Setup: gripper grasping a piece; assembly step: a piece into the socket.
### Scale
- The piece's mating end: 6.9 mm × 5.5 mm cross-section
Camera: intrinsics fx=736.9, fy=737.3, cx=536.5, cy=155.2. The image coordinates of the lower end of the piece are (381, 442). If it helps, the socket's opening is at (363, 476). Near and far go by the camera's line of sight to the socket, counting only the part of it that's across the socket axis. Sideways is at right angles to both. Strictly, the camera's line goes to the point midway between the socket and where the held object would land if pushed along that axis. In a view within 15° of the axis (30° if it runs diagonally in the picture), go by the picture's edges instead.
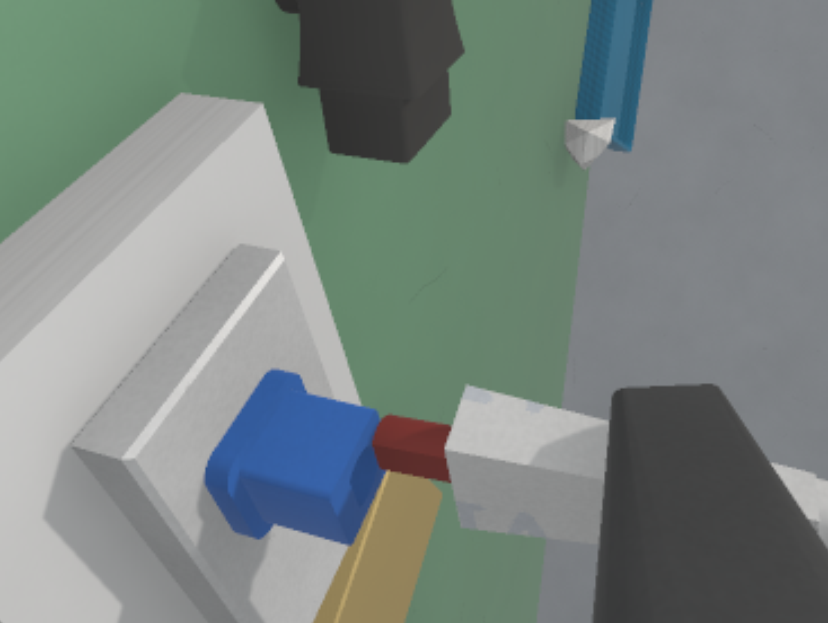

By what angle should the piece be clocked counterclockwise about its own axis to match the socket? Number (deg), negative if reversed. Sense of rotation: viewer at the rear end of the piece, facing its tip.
0
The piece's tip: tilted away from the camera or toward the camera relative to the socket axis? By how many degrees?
2° toward
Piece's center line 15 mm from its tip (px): (495, 464)
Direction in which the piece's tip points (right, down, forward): [-0.98, -0.10, 0.19]
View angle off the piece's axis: 71°
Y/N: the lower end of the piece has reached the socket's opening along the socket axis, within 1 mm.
Yes
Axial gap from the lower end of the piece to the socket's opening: 0 mm
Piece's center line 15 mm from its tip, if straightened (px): (493, 470)
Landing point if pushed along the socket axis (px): (378, 442)
